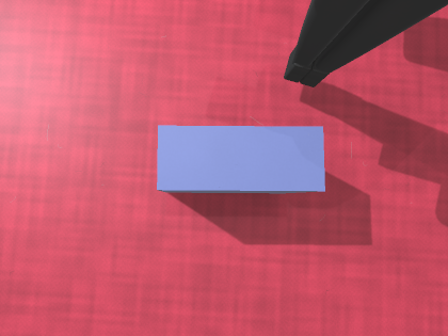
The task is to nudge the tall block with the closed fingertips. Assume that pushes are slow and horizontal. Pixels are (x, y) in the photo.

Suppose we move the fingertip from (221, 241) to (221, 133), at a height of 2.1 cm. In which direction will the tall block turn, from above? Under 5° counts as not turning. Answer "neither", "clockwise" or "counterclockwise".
clockwise
